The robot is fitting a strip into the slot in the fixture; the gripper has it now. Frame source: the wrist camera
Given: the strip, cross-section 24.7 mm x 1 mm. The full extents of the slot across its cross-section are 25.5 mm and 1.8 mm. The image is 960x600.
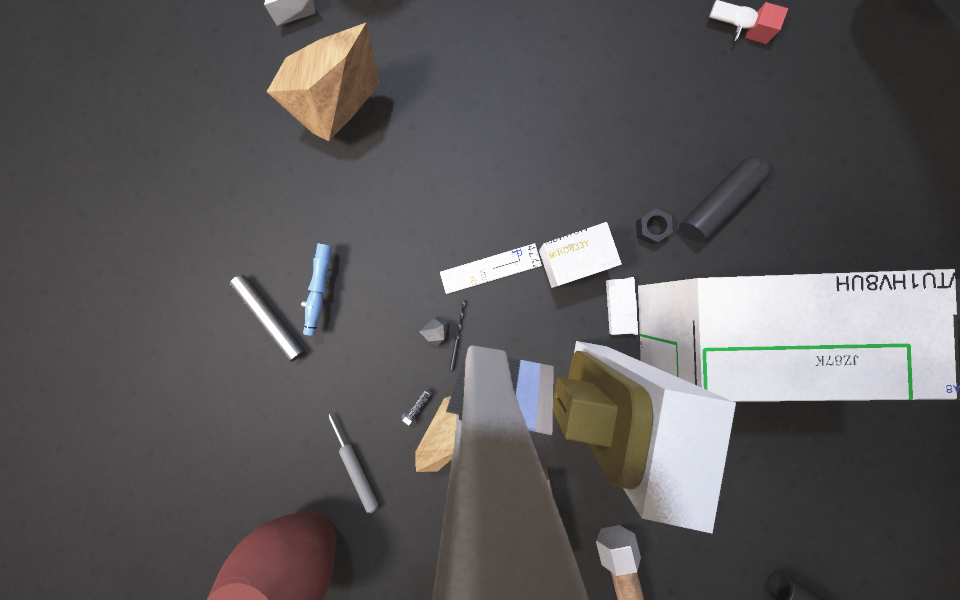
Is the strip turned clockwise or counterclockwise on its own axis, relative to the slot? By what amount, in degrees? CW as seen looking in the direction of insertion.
31° clockwise
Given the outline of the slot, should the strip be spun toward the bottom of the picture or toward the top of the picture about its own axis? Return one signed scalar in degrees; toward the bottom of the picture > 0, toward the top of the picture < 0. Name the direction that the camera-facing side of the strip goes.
-31
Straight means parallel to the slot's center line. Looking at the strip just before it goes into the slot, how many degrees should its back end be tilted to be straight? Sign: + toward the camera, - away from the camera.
+2°
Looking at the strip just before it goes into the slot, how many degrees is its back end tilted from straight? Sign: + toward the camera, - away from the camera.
-2°
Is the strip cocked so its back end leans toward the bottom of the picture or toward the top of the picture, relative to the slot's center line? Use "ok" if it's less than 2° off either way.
ok
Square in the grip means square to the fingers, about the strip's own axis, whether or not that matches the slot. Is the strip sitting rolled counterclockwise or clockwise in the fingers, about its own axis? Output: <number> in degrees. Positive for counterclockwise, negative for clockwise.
-9
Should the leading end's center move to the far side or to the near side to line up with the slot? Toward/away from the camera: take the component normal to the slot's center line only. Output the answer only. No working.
Far side
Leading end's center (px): (552, 397)
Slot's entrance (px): (560, 403)
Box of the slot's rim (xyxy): [555, 393, 566, 415]
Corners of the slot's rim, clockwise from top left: (556, 393), (566, 410), (565, 415), (555, 397)
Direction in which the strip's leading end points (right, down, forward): [0.98, 0.17, -0.12]
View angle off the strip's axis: 83°
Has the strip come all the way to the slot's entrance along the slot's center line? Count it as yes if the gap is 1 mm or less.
No
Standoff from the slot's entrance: 12 mm
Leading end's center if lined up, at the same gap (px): (531, 397)
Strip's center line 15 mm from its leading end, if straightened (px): (498, 386)
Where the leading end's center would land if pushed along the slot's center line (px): (597, 405)
